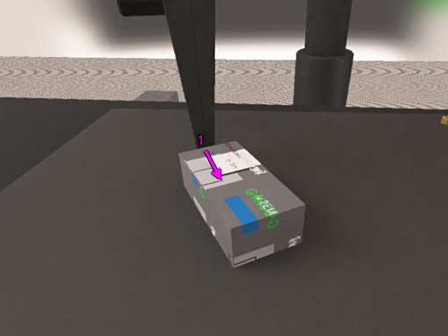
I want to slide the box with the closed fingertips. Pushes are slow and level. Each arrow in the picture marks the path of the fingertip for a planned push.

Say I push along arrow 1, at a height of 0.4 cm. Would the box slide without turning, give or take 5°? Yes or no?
Yes
